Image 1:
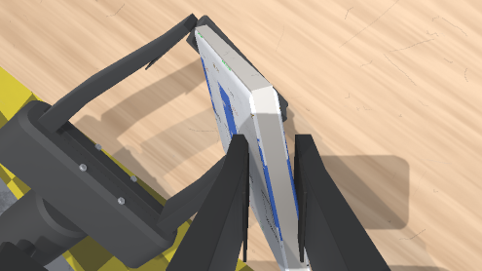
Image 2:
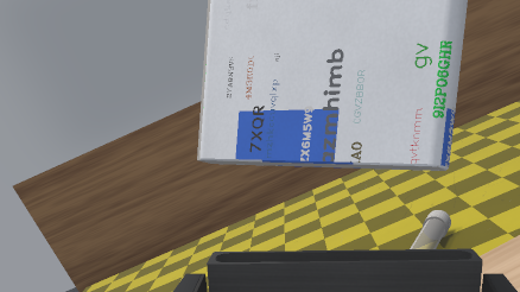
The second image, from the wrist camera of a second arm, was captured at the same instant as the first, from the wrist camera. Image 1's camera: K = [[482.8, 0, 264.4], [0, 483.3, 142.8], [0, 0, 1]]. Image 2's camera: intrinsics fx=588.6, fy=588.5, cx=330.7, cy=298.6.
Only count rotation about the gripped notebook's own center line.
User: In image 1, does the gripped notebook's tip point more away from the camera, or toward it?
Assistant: away
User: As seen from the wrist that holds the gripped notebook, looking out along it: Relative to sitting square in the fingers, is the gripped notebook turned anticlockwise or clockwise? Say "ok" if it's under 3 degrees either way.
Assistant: anticlockwise
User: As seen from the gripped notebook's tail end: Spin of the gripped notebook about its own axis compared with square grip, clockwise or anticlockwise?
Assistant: anticlockwise
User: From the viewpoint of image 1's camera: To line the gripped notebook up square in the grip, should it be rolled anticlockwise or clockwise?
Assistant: clockwise
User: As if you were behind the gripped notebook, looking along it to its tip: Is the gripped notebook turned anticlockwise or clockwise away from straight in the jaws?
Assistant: anticlockwise
